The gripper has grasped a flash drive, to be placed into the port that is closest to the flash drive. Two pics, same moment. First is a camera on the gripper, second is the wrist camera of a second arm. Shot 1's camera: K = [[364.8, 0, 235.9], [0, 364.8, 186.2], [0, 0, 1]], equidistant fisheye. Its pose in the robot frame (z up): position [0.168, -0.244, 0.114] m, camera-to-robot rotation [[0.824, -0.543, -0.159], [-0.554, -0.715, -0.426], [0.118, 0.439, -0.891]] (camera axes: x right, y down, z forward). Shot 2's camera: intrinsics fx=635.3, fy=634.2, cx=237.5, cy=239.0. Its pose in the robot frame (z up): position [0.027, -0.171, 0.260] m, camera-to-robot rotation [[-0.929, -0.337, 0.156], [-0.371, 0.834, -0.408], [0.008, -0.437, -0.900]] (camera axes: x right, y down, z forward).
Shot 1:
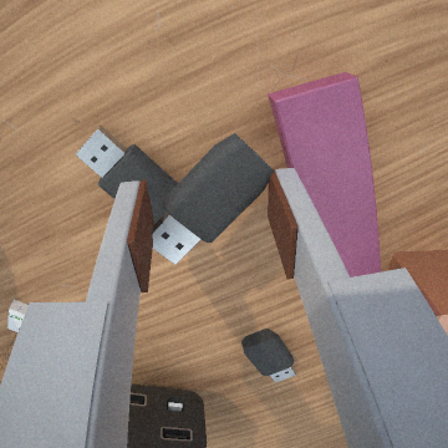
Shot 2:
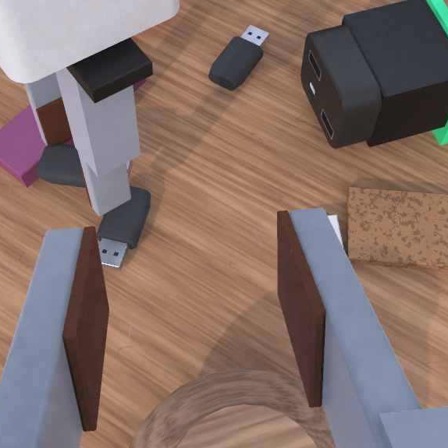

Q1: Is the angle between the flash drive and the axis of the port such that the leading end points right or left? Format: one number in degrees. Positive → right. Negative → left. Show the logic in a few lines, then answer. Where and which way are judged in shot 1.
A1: Leading end at (159, 250)
30 mm back along its center line: (230, 177)
If it were straight, that would be at (181, 156)
The difference has a component of 54.4 px right
At about 3.78 px/mm, that's 54.4 / 3.78 = 14.4 mm
Its back end leans asin(14.4 / 30) = 29° that way, so its leading end points left
Final answer: -29

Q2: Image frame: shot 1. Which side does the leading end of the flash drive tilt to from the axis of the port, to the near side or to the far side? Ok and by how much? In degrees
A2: 9° to the near side
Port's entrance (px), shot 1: (131, 398)
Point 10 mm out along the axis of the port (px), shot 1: (133, 388)
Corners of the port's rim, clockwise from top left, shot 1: (118, 392), (144, 396), (144, 404), (117, 401)
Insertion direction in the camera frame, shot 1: [-0.28, 0.88, 0.39]
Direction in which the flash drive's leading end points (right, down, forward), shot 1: [-0.69, 0.71, 0.14]
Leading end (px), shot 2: (128, 172)
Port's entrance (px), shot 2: (327, 124)
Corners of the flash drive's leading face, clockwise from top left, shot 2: (130, 157), (133, 163), (126, 187), (123, 181)
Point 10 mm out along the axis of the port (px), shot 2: (306, 129)
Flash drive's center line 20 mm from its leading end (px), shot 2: (85, 167)
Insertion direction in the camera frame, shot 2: [0.95, -0.27, 0.14]
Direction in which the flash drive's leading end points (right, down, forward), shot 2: [0.98, 0.13, -0.17]
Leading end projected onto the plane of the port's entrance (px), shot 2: (328, 119)
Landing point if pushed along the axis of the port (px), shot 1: (130, 405)

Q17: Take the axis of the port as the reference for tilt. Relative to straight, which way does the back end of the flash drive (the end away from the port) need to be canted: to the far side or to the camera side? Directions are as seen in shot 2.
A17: Camera side
